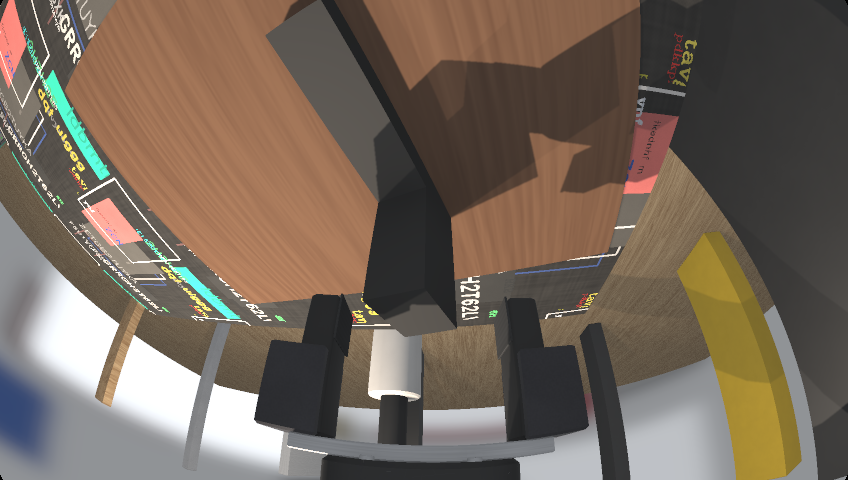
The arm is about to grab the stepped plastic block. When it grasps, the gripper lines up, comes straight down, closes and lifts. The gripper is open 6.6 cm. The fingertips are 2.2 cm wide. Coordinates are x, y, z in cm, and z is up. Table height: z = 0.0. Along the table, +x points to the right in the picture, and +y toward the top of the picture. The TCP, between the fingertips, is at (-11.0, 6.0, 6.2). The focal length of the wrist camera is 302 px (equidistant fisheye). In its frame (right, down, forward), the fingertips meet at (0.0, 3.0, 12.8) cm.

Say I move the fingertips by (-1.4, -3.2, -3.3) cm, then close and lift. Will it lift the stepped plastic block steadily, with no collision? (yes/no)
no

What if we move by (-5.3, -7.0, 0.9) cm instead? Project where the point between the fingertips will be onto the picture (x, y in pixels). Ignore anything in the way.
(339, 369)

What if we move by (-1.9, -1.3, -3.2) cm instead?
(389, 266)

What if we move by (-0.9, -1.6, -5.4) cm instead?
(409, 239)

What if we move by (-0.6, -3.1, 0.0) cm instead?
(411, 336)
